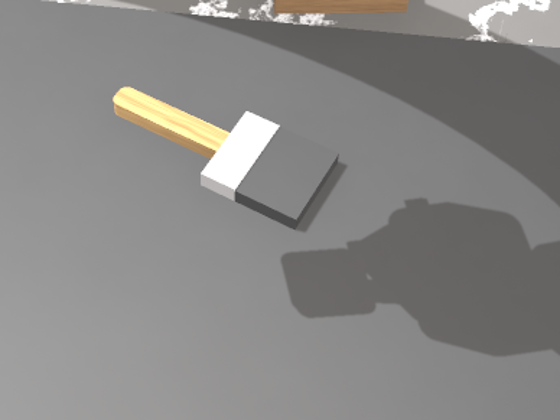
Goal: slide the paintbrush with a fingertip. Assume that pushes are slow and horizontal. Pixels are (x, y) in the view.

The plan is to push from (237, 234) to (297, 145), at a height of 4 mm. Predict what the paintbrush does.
It slides, and turns counterclockwise by about 40° (seen from above).
